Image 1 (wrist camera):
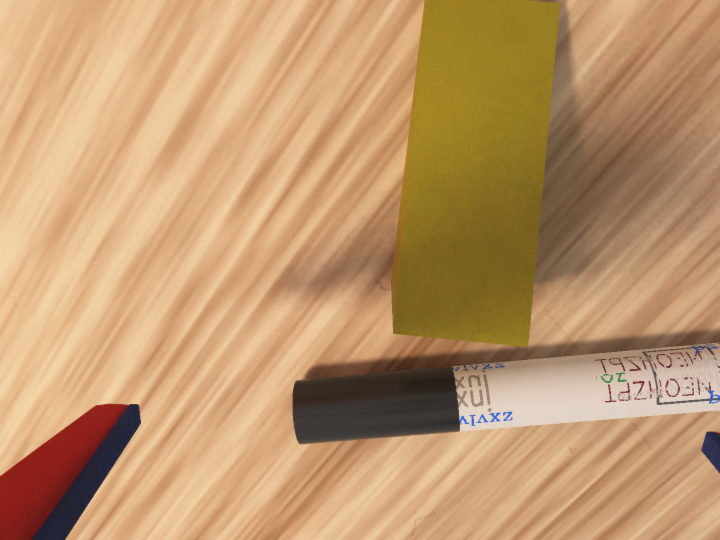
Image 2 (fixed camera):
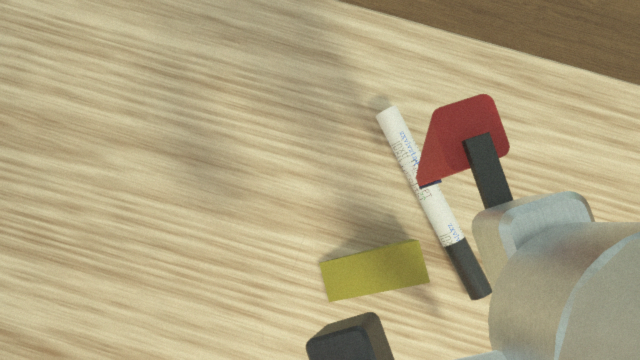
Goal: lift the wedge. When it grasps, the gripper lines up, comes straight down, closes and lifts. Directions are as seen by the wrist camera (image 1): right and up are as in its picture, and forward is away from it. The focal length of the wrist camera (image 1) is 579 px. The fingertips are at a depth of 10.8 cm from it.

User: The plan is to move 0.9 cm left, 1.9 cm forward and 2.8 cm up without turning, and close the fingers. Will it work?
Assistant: Yes

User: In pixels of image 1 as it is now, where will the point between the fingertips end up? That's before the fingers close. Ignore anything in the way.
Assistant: [371, 275]
